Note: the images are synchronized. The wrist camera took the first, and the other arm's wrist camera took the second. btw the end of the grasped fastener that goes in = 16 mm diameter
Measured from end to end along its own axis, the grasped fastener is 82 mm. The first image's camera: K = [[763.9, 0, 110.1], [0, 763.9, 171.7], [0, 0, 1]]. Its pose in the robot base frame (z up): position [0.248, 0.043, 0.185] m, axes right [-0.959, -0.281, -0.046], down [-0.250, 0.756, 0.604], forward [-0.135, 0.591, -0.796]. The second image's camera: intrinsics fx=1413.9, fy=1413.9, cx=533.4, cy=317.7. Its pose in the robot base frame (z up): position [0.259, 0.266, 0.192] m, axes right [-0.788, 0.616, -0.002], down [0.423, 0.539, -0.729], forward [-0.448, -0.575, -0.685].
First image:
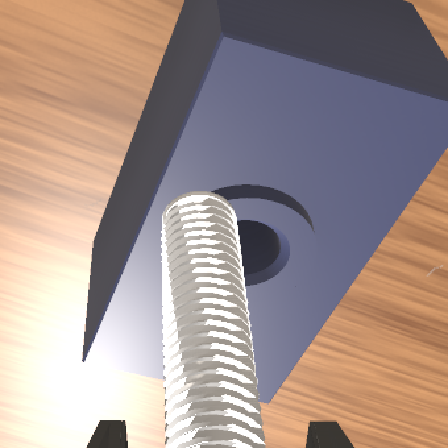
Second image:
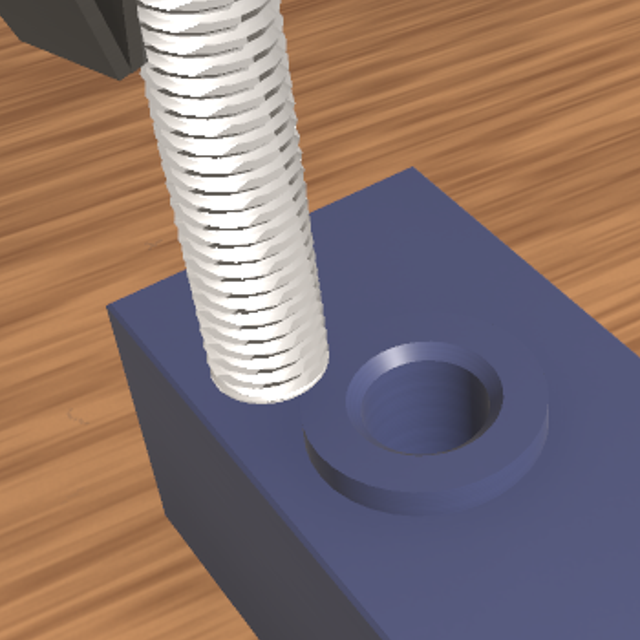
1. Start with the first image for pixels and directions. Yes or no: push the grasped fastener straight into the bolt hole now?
No. Shift the grasped fastener 9.0 mm right and 17.8 mm farther from the camera. Then push it straight in.
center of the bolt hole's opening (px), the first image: (243, 253)
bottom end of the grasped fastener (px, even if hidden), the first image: (198, 217)
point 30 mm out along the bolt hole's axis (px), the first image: (257, 357)
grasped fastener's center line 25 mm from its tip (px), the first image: (205, 305)
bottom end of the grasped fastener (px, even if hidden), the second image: (270, 363)
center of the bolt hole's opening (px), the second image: (424, 396)
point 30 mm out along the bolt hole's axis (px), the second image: (410, 223)
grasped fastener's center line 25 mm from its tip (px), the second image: (242, 214)
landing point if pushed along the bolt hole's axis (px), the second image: (276, 397)
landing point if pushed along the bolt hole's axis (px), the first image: (197, 198)
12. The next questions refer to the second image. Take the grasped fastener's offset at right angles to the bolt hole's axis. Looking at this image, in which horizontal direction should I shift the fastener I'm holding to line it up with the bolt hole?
To the right.
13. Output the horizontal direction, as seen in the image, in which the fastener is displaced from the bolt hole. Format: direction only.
left
